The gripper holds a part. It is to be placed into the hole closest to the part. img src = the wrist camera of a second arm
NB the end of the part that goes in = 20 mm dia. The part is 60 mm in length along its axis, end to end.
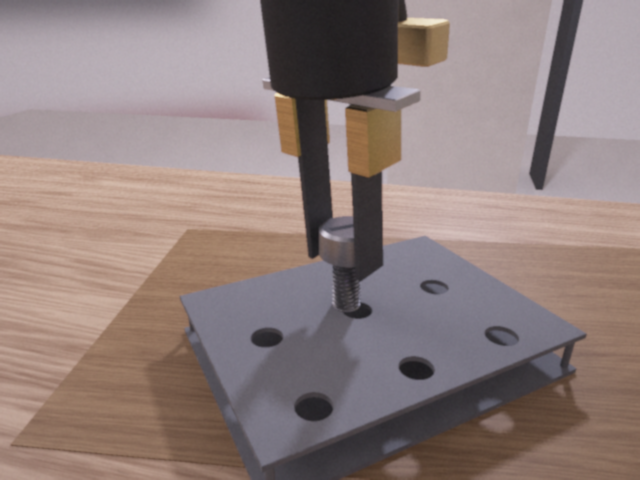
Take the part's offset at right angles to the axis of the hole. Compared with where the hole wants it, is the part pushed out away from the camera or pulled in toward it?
Pushed out
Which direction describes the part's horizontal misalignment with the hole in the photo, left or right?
Left
